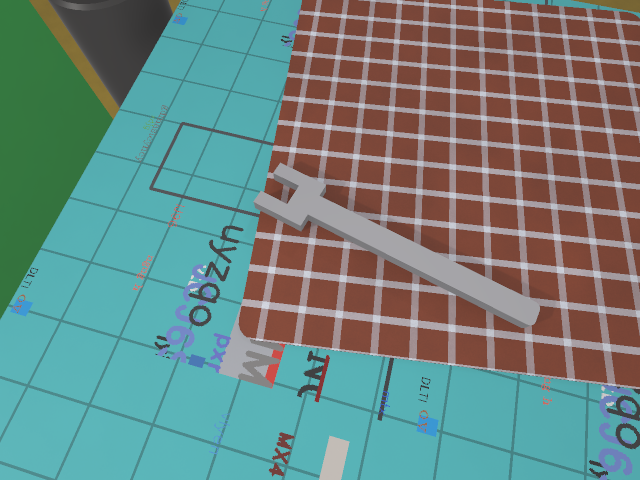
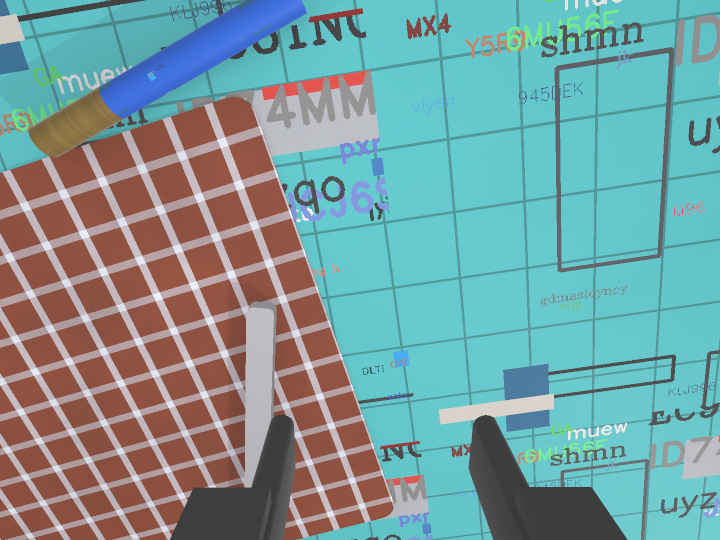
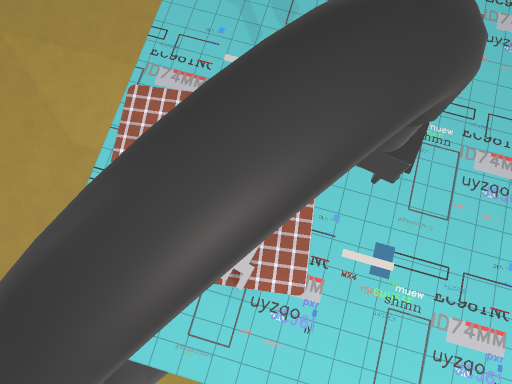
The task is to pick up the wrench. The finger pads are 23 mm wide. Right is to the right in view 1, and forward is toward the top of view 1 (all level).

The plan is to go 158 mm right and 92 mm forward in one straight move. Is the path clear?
Yes
